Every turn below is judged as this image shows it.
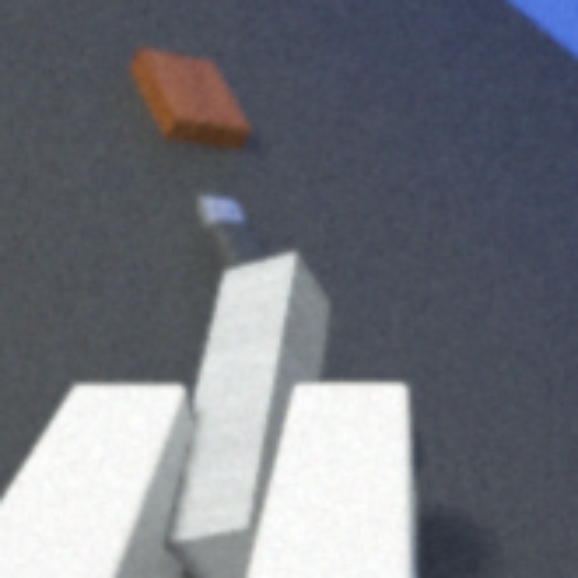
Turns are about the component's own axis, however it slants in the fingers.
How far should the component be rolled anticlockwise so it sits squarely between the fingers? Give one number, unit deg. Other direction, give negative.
-19
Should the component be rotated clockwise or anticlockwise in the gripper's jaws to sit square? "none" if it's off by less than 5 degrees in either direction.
Clockwise
